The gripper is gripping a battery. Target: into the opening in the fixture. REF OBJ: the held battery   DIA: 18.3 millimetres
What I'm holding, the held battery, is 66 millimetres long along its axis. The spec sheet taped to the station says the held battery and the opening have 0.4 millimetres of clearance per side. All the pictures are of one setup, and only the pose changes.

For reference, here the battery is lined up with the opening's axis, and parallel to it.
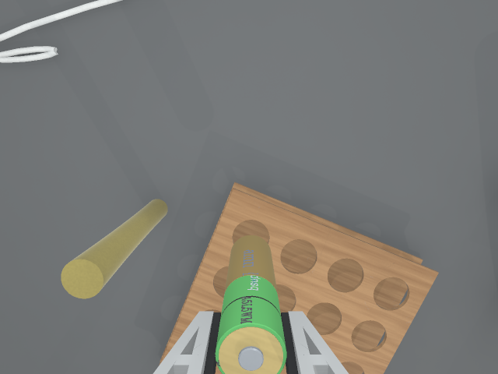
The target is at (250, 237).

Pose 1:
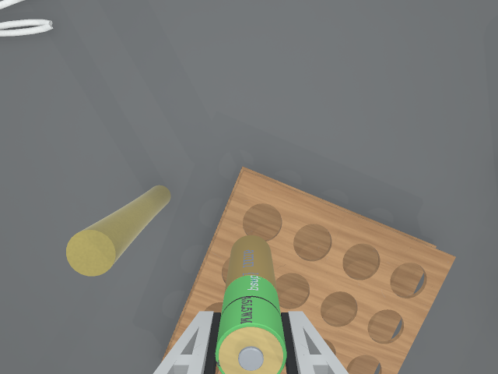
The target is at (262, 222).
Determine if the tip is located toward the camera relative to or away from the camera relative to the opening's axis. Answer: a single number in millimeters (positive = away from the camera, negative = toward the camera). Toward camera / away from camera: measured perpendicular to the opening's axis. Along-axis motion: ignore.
10
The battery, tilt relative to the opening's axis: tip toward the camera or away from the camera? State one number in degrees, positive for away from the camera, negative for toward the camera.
-1
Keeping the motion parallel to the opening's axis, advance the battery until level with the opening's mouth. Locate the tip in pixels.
(249, 245)
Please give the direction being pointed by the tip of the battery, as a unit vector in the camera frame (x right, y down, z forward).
[0.00, -0.17, 0.99]

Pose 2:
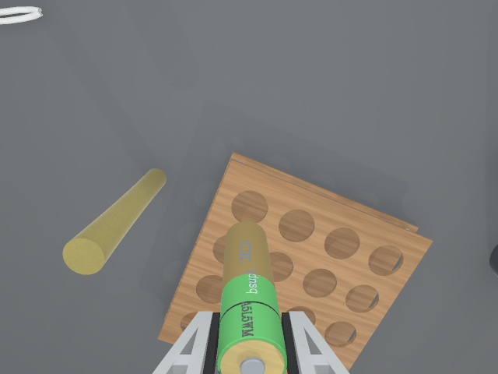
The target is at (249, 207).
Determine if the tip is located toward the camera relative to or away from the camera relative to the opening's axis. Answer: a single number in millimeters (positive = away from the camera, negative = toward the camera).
4
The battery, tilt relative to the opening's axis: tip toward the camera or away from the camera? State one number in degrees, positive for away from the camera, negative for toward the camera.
-1
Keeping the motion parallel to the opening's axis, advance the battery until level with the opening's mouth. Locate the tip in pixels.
(246, 214)
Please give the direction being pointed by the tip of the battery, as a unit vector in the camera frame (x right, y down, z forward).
[-0.04, -0.32, 0.95]

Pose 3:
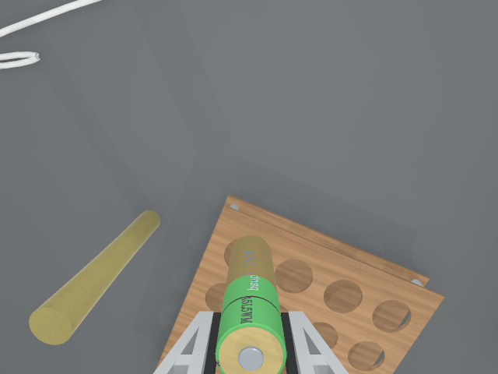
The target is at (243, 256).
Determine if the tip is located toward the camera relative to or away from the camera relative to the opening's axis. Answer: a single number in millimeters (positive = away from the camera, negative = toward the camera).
-8
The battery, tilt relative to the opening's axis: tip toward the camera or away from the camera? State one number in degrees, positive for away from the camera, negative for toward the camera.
6
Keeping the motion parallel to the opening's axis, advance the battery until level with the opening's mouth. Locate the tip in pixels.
(252, 242)
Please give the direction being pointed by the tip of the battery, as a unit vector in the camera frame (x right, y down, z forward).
[0.00, -0.17, 0.99]

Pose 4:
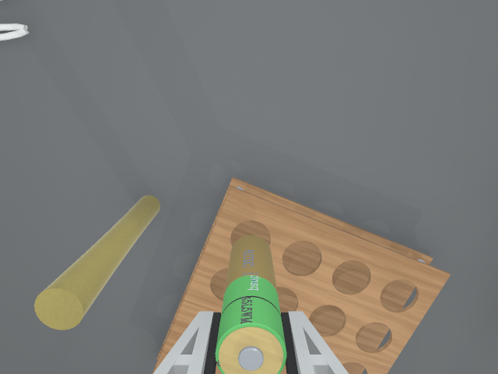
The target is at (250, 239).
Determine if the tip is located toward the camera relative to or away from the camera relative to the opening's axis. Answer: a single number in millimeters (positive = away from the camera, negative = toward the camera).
3
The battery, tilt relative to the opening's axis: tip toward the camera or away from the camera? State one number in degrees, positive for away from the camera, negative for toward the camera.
5
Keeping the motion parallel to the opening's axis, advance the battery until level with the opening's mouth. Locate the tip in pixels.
(250, 244)
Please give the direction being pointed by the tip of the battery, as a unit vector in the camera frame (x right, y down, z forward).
[0.00, -0.17, 0.99]

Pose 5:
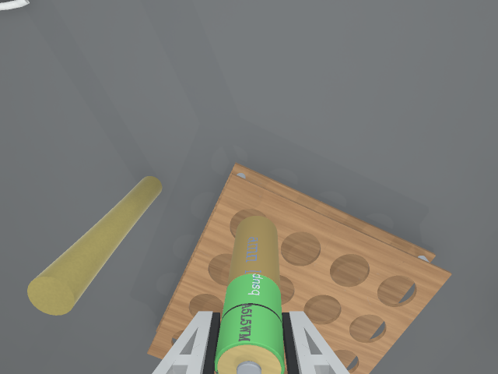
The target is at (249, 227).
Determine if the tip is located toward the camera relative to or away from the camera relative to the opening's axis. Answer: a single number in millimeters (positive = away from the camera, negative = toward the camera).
-2
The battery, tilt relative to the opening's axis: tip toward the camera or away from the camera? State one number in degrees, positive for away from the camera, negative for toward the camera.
-2
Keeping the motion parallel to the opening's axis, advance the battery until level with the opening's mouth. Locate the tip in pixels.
(257, 223)
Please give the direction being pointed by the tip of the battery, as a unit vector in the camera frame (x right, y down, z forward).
[0.05, -0.37, 0.93]

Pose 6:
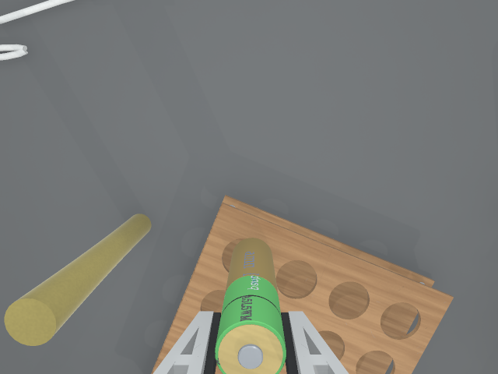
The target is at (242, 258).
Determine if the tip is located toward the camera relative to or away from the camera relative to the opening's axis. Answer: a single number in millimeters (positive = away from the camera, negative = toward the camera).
-2
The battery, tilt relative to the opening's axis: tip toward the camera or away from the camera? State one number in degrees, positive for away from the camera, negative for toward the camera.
1
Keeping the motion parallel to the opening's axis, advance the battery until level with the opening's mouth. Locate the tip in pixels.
(252, 255)
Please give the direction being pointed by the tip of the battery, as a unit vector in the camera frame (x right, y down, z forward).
[0.01, -0.14, 0.99]

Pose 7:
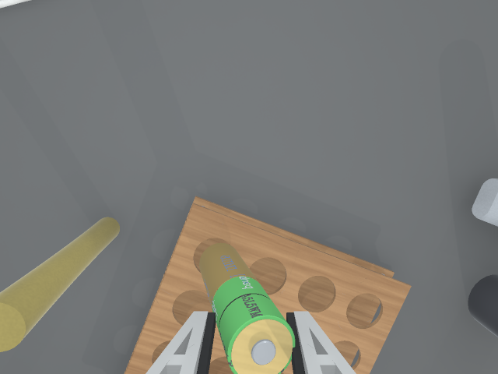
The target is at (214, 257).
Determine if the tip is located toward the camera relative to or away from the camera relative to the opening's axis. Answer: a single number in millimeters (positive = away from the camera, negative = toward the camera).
0
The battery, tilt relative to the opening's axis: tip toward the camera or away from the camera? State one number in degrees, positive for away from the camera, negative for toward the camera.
3
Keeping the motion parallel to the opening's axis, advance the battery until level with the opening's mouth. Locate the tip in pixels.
(219, 257)
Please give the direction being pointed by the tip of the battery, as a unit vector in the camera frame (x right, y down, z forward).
[-0.26, -0.09, 0.96]
